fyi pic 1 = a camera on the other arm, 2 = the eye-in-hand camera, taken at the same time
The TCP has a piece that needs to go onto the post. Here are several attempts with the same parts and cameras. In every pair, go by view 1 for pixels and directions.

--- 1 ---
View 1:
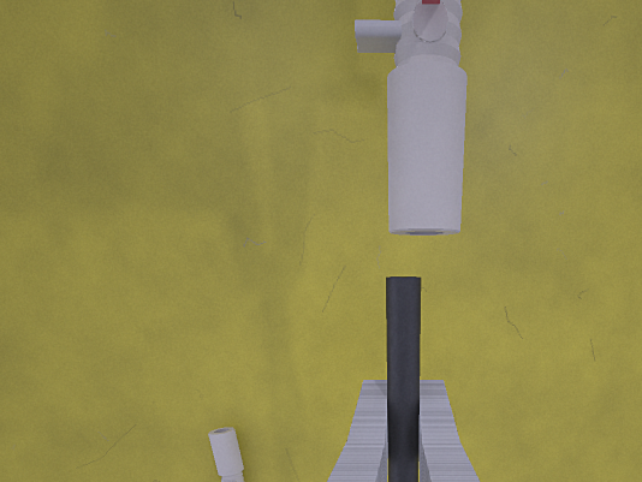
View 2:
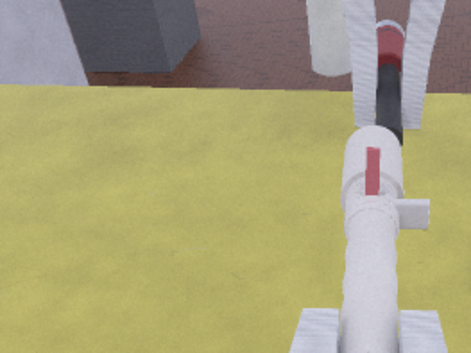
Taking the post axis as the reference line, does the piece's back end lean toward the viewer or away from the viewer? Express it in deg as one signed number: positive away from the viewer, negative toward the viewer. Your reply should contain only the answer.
0

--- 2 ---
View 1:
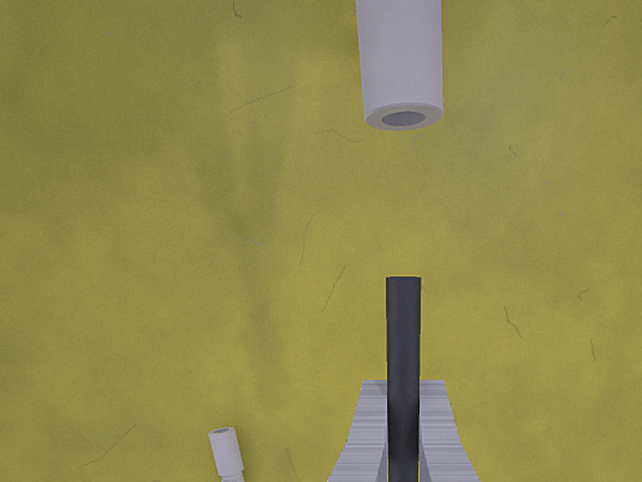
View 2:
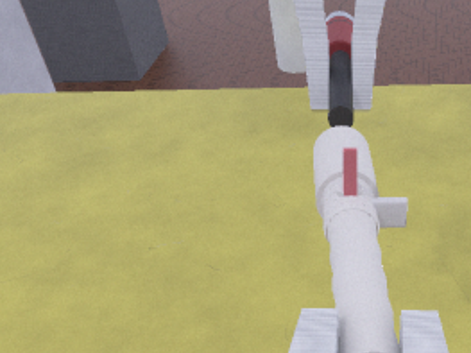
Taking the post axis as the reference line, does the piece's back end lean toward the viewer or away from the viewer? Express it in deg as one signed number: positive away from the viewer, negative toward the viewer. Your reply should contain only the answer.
0

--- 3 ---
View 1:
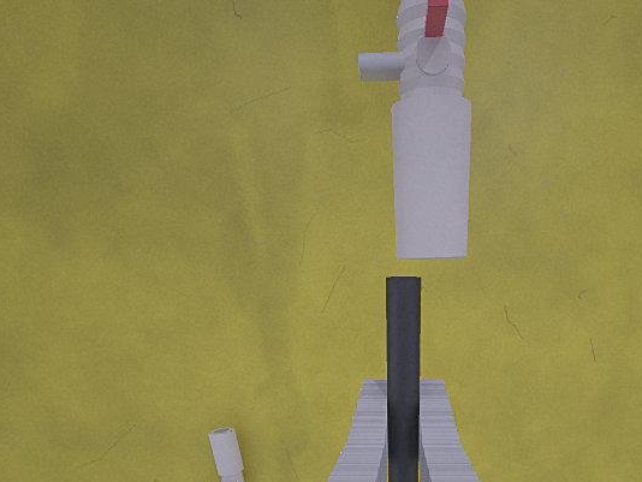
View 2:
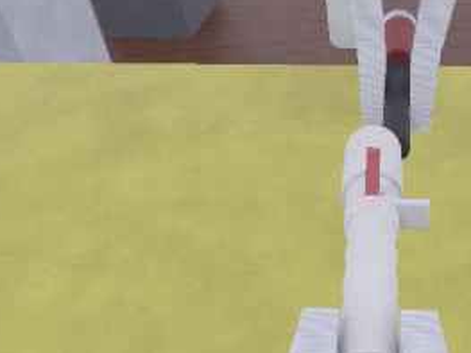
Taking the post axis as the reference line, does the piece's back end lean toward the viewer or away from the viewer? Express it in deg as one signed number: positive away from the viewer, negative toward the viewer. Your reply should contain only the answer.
-3
